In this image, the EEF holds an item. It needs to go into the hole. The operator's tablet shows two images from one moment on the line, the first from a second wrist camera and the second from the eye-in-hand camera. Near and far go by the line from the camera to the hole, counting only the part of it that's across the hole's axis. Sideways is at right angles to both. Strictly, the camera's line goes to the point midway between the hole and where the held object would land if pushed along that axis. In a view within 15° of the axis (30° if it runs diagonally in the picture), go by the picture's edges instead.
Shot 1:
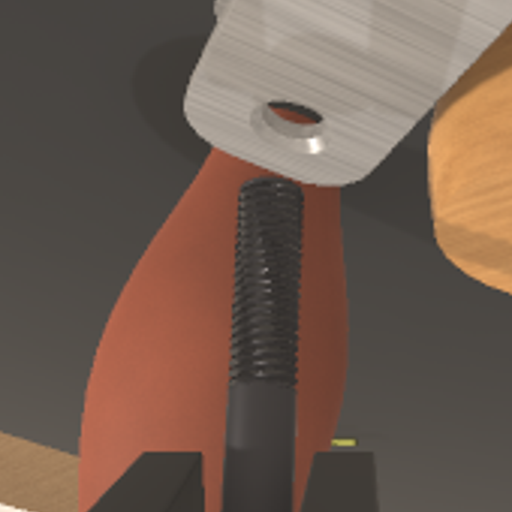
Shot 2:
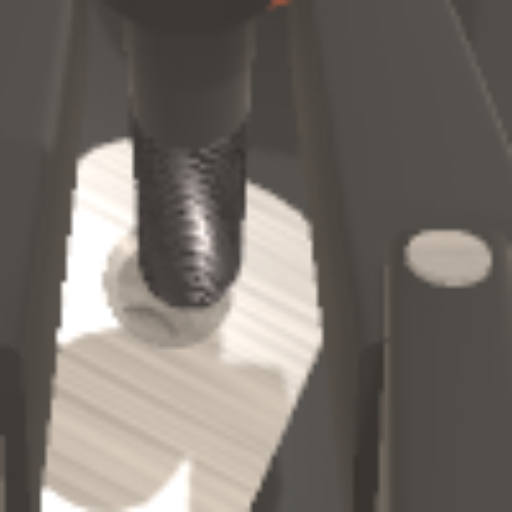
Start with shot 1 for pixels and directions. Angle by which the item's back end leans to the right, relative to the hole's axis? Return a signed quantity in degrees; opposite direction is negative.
11

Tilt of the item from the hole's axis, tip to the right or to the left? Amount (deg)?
Left, 11 deg

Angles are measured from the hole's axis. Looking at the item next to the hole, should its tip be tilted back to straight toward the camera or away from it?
Its tip should be tilted back away from the camera.

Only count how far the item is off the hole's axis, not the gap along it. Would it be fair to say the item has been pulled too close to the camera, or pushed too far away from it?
pulled

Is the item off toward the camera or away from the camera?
toward the camera

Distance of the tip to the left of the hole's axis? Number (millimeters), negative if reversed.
0.7
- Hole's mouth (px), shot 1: (291, 128)
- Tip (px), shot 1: (271, 190)
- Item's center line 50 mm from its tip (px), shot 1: (259, 463)
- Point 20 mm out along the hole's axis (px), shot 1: (268, 218)
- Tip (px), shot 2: (190, 263)
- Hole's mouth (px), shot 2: (168, 282)
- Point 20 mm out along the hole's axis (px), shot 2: (196, 222)
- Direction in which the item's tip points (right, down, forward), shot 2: [0.00, 0.60, 0.80]
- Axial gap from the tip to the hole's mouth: 16.3 mm
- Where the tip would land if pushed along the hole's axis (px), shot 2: (168, 310)
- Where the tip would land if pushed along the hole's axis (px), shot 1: (290, 117)
